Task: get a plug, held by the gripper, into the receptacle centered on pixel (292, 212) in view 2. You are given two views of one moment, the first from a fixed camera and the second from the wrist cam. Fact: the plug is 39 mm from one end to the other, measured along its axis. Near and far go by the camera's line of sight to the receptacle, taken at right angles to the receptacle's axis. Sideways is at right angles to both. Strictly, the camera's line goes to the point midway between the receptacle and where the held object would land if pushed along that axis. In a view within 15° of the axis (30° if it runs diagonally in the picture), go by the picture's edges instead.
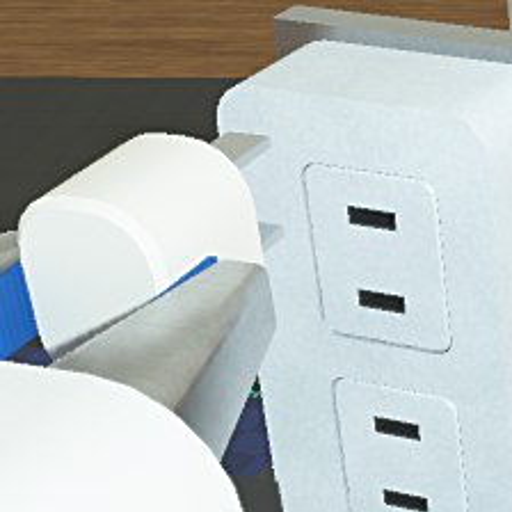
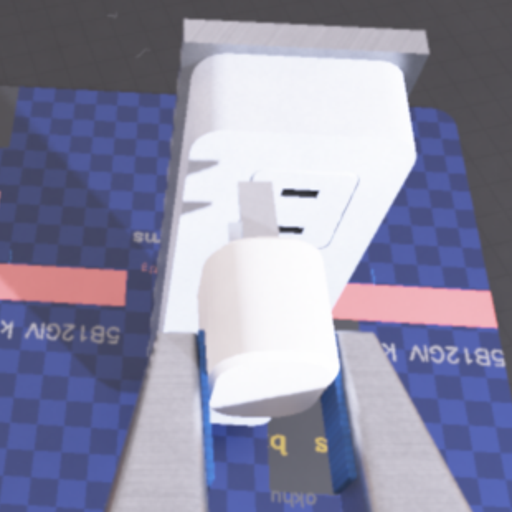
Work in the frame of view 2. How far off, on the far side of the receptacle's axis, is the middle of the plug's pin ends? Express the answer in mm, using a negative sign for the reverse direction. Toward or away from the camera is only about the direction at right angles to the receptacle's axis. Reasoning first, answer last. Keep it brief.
View 2: tip at [248, 203], receptacle at [292, 212]
View 1: tip at [258, 182], receptacle at [376, 260]
Let g be the gap along the axis, d the offset away from view 2's camera, and s the offset to the right in view 2
s ≈ -8.5 mm
In view 2 it looks -2.5 mm out along the axis: 0.81 g + 0.59 d + 0.02 s = -2.5
In view 1 it looks -17.6 mm across the axis (down is positive): 0.89 d + 0.45 s = -17.6
Solving: g = 8.4 mm, d = -15.5 mm
Final answer: -15.5
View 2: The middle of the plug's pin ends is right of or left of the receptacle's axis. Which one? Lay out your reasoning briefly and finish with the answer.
Tip at [248, 203], receptacle at [292, 212]
Gap along the axis ≈ 8.4 mm
Pushed straight in, it lands at [247, 168]
Its miss has a component of 43.0 px left
Scale that way ≈ 5.06 px/mm
Offset = 43.0 / 5.06 = 8.5 mm
Final answer: left
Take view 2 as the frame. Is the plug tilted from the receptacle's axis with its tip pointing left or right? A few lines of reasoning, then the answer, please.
Tip at [248, 203]
30 mm back along its center line: [263, 345]
If it were straight, that would be at [252, 345]
The difference has a component of 10.2 px right
At about 5.97 px/mm, that's 10.2 / 5.97 = 1.7 mm
Its tail end leans asin(1.7 / 30) = 3° that way, so its tip points left
Final answer: left
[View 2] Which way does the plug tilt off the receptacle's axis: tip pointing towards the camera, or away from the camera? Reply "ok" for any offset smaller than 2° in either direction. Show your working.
If it were straight, the plug would be seen about 53° from end-on
It's seen about 54° from end-on
Its tail end leans 54 - 53 = 1° away from the camera, so its tip points towards the camera
Final answer: ok
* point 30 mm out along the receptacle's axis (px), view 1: [257, 354]
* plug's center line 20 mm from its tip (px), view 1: [178, 242]
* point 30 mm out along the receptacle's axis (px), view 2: [300, 339]
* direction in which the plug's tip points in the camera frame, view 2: [0.00, -0.89, 0.46]
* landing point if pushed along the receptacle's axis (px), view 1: [292, 160]
